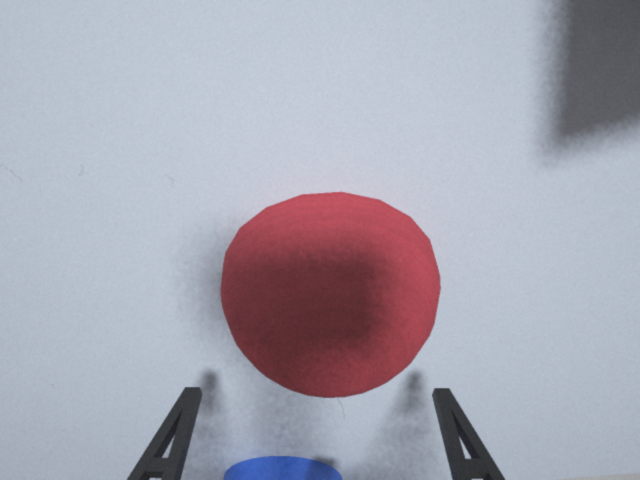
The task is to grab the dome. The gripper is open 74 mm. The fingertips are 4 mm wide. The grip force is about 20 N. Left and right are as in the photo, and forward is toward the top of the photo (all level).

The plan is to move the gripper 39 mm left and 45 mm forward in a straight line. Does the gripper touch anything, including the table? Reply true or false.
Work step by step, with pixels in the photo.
Path of the gripper's tip: (317, 391) to (156, 292)
Height above the table: 19 mm to 19 mm
After 18 mm, a finger hits the dome at (404, 363).
Answer: true
